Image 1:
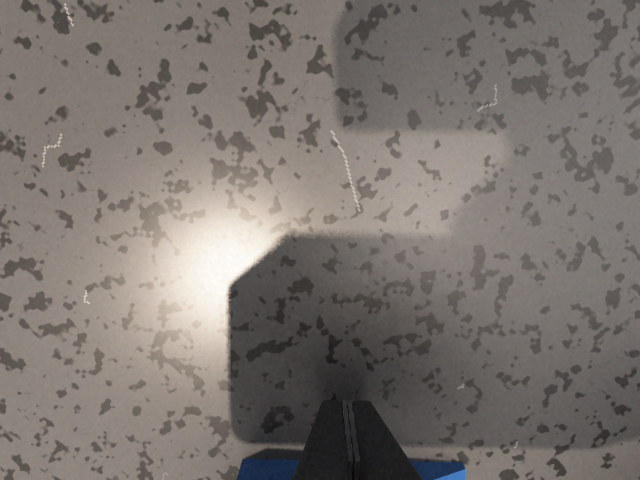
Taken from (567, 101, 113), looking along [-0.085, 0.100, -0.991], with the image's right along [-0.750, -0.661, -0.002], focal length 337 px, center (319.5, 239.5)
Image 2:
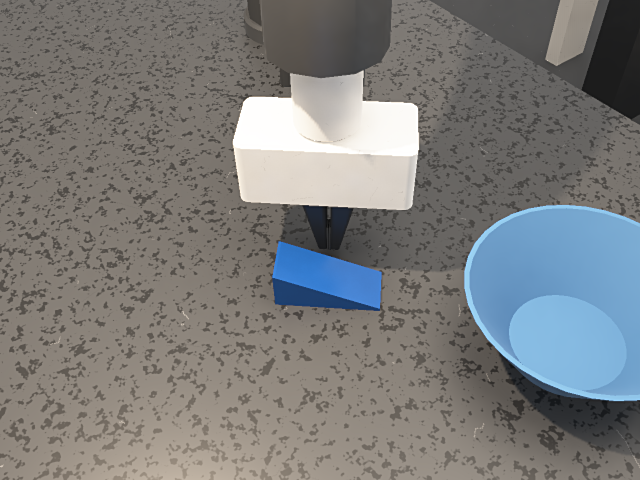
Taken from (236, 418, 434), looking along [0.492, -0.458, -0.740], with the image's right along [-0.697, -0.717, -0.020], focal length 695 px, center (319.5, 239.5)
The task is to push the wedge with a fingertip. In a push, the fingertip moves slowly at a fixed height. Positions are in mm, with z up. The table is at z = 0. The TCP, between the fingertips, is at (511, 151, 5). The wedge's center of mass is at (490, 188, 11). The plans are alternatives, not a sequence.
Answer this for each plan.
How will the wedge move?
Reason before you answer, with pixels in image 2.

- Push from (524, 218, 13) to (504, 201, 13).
Center of mass: (314, 279)
Path: (256, 275) to (290, 277)
Looking along the push, its line passes 1 mm right of the center of mass.
That leaves almost no lever to turn it.
Answer: It slides along with almost no turn.

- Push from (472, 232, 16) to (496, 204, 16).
Center of mass: (314, 279)
Path: (288, 321) to (294, 282)
Looking along the push, its line passes 15 mm left of the center of mass.
Pushing on the left turns it clockwise.
Answer: It slides, and turns clockwise by about 15° (seen from above).

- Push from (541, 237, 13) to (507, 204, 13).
Center of mass: (314, 279)
Path: (224, 276) to (284, 277)
The line of the push goes through the center of mass.
That leaves almost no lever to turn it.
Answer: It slides along with almost no turn.
